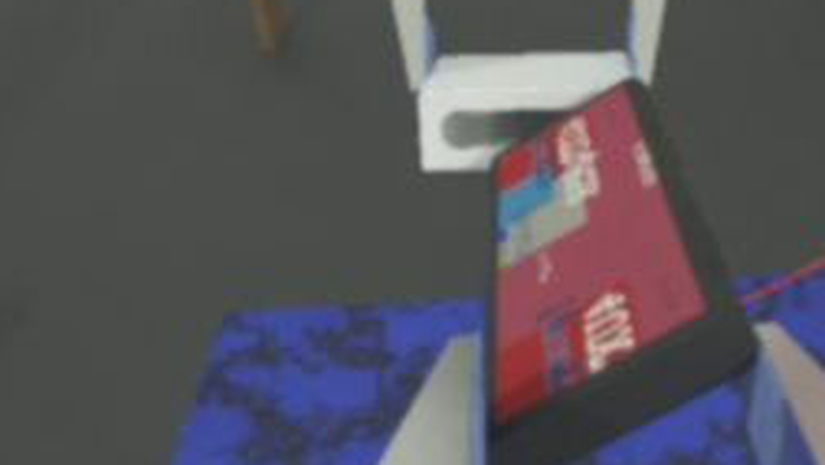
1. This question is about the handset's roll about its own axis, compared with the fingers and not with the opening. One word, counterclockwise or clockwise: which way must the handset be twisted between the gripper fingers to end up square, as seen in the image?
clockwise
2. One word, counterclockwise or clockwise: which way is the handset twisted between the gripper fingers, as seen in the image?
counterclockwise
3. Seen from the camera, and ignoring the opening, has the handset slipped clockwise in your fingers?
No
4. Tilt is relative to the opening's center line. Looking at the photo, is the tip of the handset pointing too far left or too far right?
It's pointing too far left.
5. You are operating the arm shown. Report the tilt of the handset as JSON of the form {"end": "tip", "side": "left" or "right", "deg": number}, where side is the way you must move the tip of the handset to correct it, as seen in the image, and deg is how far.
{"end": "tip", "side": "right", "deg": 2}
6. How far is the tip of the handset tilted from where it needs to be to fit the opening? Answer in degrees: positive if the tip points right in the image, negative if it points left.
-2°
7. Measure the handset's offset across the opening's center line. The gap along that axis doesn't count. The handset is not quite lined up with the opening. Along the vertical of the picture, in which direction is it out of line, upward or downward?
Upward
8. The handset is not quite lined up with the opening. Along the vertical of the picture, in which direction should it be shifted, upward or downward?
Downward
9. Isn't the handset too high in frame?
Yes
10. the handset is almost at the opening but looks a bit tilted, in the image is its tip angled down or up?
its tip is angled up.
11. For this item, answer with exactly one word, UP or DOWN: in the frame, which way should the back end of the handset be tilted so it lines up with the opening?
UP
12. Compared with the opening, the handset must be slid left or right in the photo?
Left
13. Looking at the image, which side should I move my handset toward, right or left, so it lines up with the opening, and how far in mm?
Left, 10.6 mm
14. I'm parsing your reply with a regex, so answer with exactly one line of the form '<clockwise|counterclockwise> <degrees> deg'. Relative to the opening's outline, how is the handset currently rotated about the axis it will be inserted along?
counterclockwise 30 deg
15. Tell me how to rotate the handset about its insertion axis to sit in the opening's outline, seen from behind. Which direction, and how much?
Clockwise, 30 degrees
